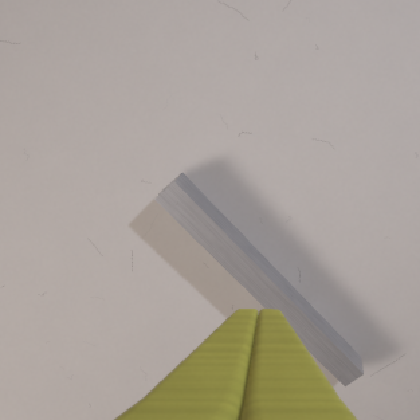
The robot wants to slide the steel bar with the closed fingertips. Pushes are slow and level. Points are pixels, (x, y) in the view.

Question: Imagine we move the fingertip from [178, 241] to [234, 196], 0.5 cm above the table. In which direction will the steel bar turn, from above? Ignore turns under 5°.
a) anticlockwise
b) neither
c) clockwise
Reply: c

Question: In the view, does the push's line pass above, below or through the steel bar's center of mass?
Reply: Above it

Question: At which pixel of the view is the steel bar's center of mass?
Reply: [269, 286]

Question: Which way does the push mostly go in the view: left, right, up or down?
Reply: right
